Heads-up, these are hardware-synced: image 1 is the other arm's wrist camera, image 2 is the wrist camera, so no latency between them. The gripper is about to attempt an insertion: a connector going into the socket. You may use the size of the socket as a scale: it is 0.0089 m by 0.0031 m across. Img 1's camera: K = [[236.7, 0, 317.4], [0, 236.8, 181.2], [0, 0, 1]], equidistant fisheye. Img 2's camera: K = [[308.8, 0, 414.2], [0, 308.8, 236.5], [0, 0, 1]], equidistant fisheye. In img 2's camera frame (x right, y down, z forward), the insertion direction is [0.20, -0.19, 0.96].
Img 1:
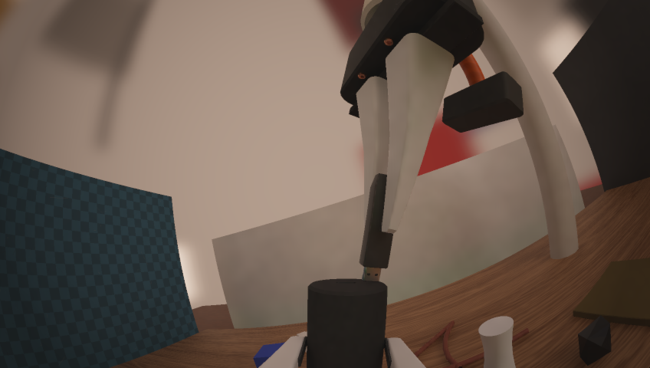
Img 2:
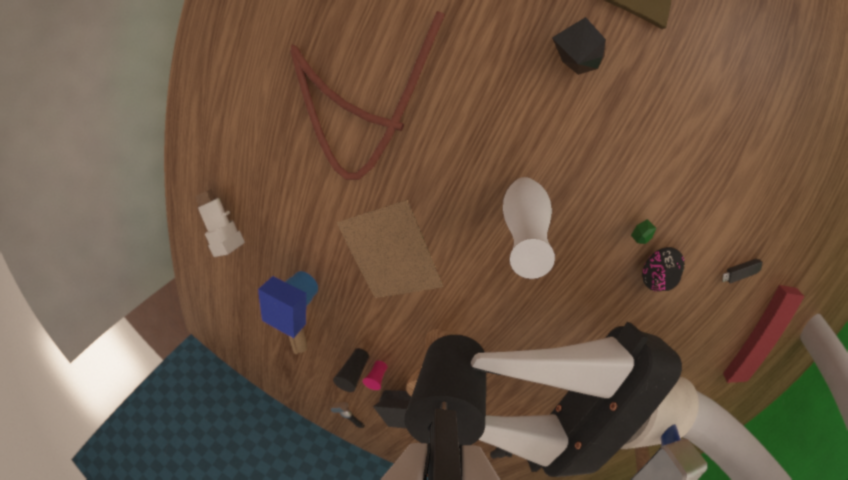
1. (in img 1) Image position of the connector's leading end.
[370, 280]
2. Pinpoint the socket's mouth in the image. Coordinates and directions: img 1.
[346, 282]
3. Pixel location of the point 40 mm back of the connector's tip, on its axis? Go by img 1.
[383, 193]
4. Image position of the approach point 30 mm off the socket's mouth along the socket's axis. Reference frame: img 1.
[346, 216]
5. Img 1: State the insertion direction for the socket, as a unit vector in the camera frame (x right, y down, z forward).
[-0.02, 0.97, -0.25]
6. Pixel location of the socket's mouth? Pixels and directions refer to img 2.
[433, 424]
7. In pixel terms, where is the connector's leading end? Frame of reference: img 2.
[442, 409]
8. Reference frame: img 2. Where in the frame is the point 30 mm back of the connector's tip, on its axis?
[443, 463]
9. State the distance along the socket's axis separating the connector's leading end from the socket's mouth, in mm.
1 mm
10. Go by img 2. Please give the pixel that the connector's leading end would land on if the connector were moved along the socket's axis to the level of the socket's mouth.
[443, 408]
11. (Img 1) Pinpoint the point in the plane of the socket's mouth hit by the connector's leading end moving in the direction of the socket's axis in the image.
[370, 282]
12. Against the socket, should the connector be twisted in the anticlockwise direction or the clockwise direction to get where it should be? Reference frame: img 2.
clockwise
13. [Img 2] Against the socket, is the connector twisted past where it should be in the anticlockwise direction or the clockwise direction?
anticlockwise
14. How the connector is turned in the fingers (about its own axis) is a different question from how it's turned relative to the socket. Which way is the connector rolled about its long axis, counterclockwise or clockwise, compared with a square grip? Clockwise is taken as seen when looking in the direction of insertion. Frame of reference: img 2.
Clockwise
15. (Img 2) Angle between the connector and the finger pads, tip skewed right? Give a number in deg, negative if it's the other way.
-3.4
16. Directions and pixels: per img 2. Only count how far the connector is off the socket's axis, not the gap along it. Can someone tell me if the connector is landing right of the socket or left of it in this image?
It's landing right of it.
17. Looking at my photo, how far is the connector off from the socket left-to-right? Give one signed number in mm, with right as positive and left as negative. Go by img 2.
+2 mm
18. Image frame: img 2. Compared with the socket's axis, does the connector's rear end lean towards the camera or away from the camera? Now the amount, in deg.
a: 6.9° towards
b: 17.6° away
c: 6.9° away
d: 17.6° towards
a
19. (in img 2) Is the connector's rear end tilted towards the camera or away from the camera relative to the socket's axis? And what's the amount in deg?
Towards, 6.9°
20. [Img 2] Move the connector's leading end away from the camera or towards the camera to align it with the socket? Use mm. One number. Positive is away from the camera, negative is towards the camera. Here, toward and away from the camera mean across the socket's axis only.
11
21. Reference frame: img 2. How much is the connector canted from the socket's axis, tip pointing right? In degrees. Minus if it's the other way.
-7.2
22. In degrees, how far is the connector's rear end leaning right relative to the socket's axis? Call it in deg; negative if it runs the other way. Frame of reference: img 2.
7.2
